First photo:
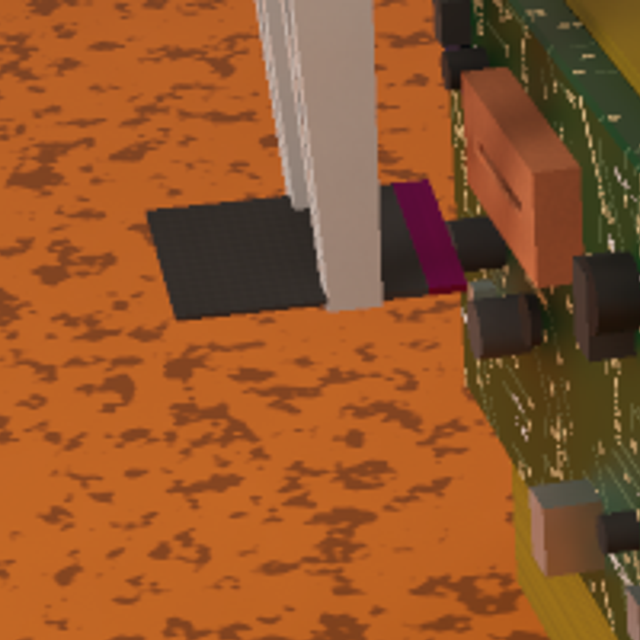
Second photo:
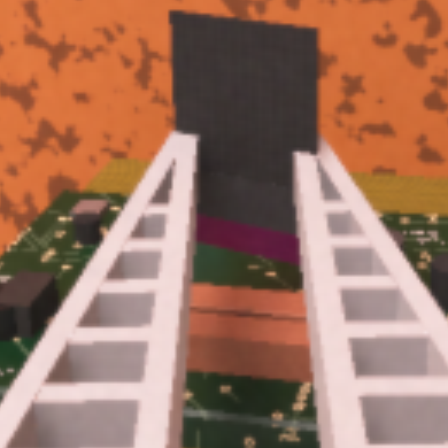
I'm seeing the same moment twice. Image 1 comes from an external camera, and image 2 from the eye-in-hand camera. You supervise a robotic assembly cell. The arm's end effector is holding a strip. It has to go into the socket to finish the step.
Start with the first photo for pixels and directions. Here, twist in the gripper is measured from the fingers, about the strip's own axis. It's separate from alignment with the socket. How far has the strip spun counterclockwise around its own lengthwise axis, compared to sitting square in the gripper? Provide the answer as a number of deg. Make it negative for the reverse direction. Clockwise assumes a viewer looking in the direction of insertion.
-27

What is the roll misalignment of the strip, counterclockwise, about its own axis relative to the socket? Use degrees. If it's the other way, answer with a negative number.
-13

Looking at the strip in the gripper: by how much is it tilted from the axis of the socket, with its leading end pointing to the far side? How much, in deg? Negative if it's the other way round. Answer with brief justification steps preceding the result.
If it were straight, the strip would be seen about 79° from end-on
It's seen about 80° from end-on
Its rear end leans 80 - 79 = 1° to the far side, so its leading end points to the near side
Final answer: -1

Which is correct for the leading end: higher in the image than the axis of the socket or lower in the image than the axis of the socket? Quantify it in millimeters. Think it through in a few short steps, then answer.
Leading end at (448, 234), socket at (498, 178)
Gap along the axis ≈ 6.2 mm
Pushed straight in, it lands at (506, 227)
Its miss has a component of 49.9 px toward the bottom of the picture
Scale that way ≈ 9.9 px/mm
Offset = 49.9 / 9.9 = 5.0 mm
Final answer: lower, 5.0 mm

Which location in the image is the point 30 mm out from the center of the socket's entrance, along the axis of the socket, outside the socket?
(213, 213)

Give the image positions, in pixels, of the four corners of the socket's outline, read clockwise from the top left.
(475, 138), (521, 205), (521, 218), (476, 151)

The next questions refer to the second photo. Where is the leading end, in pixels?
(246, 251)

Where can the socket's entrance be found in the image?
(258, 314)

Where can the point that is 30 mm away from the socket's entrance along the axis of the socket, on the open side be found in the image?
(249, 81)

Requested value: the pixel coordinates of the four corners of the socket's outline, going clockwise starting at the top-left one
(184, 304), (338, 318), (336, 324), (181, 309)

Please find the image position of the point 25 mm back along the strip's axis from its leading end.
(242, 60)

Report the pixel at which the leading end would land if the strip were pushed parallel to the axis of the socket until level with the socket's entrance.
(247, 294)

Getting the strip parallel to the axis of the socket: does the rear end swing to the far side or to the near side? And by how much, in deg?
far side, 1°
